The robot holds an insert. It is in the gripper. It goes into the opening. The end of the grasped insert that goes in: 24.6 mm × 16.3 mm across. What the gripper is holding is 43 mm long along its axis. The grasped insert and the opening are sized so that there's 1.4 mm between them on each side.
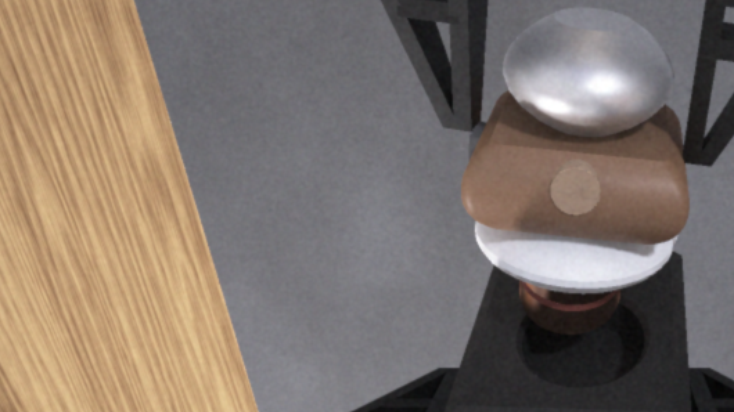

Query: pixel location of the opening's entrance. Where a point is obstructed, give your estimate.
(583, 333)
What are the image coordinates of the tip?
(569, 296)
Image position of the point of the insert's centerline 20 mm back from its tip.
(579, 180)
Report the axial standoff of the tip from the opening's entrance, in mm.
2.2 mm
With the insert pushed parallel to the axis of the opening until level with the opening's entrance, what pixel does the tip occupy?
(569, 307)
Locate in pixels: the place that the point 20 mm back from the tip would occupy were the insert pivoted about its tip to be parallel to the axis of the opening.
(566, 179)
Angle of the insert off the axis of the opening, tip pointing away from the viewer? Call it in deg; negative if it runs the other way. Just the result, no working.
+0.7
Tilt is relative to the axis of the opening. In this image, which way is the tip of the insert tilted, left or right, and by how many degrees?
Left, 5.6 degrees
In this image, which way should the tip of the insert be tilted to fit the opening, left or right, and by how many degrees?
Right, 5.6 degrees
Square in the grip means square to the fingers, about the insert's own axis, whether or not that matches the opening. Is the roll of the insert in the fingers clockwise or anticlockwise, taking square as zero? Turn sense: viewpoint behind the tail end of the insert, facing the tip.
anticlockwise
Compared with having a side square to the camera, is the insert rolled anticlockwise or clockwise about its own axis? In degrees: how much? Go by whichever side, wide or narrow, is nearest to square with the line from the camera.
clockwise, 1.4°
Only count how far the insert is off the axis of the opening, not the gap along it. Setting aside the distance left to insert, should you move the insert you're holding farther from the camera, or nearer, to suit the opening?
Nearer
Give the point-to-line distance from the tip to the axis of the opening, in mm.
8.5 mm
